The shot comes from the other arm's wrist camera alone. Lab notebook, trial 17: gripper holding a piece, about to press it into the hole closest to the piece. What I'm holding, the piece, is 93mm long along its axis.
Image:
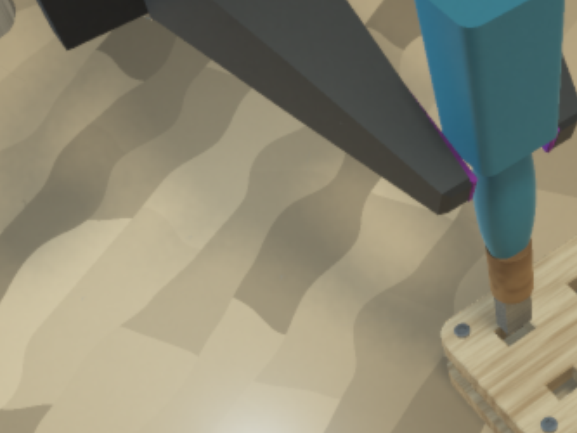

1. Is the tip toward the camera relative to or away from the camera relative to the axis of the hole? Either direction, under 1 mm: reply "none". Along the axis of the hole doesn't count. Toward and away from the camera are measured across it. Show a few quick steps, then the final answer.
Tip at (514, 322), hole at (515, 329)
Gap along the axis ≈ 2.7 mm
Pushed straight in, it lands at (515, 328)
Its miss has a component of 1.3 px away from the camera
Scale that way ≈ 3.43 px/mm
Offset = 1.3 / 3.43 = 0.4 mm
Answer: none

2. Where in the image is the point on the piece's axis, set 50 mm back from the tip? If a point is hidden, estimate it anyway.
(503, 177)

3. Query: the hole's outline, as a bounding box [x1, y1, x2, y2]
[495, 313, 535, 345]

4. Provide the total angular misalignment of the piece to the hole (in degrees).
0°
